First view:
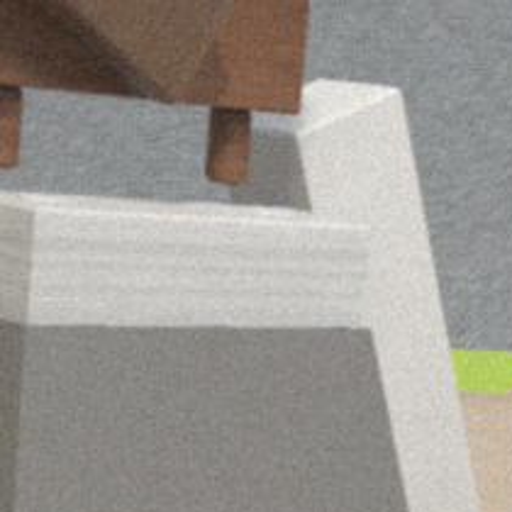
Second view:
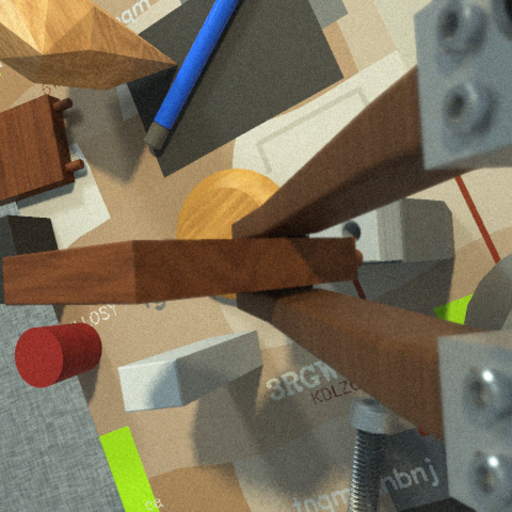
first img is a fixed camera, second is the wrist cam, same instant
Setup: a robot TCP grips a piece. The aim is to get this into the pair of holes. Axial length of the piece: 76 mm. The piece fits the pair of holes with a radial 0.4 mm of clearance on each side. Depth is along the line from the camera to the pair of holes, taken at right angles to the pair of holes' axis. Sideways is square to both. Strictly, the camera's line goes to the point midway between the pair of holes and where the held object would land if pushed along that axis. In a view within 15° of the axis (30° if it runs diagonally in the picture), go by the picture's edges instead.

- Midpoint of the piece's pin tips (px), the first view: (115, 175)
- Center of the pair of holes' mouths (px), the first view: (171, 207)
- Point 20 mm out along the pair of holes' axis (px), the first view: (184, 38)
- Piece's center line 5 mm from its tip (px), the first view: (118, 133)
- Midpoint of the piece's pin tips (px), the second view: (305, 261)
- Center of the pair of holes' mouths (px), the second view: (300, 238)
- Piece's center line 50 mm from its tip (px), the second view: (165, 270)
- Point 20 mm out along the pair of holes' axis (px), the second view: (254, 239)
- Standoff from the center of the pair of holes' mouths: 2.8 mm
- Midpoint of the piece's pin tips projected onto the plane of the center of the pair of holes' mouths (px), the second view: (311, 261)
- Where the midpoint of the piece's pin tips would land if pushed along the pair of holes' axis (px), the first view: (113, 198)
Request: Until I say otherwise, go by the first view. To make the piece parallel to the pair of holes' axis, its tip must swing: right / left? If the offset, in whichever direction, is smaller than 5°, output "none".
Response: none
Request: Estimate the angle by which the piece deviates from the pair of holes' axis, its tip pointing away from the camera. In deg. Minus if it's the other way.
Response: 0
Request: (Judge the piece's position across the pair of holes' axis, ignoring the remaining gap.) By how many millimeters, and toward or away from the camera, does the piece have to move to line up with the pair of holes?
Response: 3.5 mm toward the camera.
